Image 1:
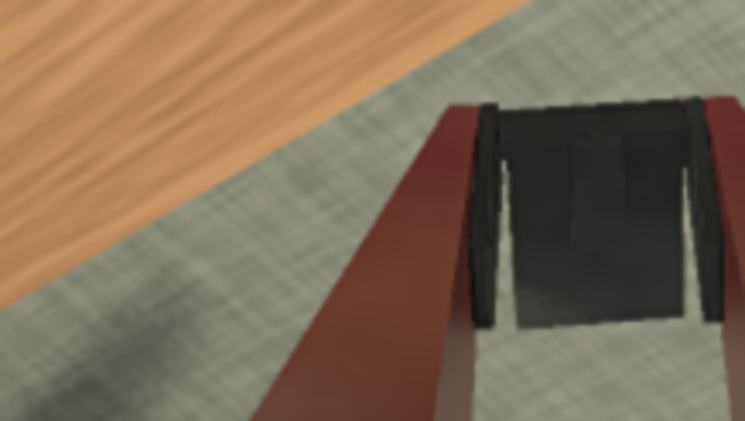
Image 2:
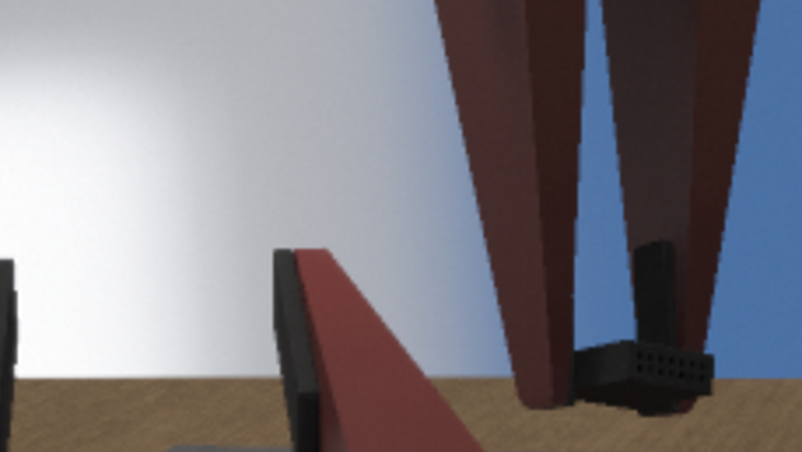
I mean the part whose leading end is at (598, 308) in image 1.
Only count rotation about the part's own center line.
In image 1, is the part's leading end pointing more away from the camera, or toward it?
away
